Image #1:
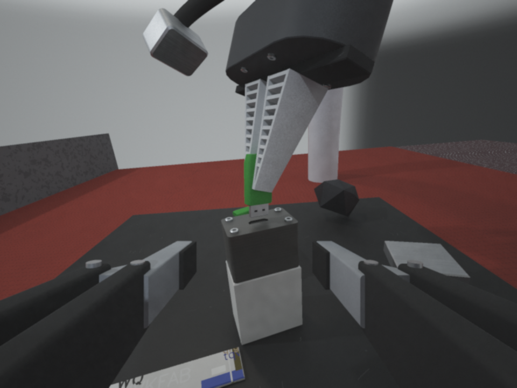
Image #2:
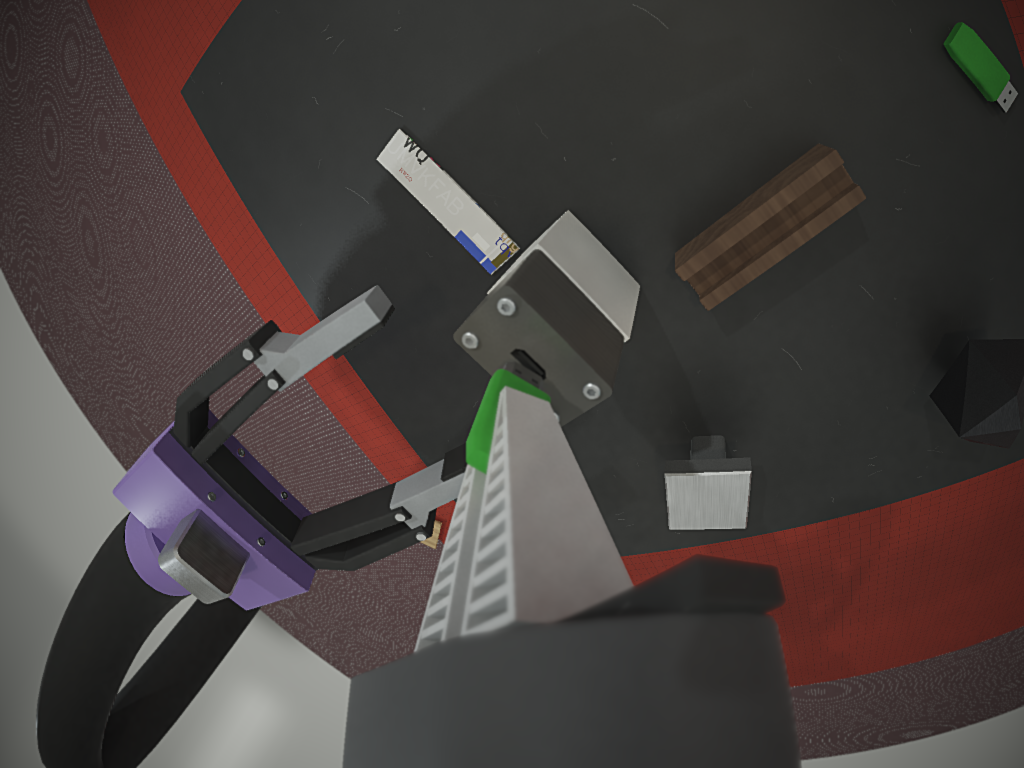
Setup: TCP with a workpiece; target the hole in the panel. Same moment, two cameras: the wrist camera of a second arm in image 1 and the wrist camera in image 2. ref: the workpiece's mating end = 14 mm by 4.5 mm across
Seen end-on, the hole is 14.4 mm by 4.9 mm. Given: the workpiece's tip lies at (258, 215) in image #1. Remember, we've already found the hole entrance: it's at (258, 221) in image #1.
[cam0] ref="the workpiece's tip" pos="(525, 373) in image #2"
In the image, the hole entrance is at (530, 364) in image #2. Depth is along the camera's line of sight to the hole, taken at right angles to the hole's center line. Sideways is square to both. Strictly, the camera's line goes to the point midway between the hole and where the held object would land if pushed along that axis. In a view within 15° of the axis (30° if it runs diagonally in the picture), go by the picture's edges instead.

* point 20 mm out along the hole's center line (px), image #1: (255, 194)
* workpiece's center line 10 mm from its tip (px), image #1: (258, 201)
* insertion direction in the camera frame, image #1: [0.08, 0.94, 0.32]
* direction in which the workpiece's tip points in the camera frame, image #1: [0.00, 0.98, 0.22]
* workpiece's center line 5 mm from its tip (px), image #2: (522, 382)
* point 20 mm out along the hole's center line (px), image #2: (511, 399)
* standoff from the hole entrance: 5 mm
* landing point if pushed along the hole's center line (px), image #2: (529, 365)
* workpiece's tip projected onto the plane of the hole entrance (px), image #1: (258, 221)

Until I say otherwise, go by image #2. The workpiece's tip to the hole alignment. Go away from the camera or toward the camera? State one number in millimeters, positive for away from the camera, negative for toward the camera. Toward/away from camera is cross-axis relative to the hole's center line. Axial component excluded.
-1

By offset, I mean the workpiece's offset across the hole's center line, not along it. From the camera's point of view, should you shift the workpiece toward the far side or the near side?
The near side

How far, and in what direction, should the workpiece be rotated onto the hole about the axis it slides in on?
11.5 degrees clockwise

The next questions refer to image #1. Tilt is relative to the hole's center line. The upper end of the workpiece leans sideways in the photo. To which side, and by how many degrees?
Right, 4.5°

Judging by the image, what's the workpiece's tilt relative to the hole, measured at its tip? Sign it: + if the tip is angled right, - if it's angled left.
-4.5°
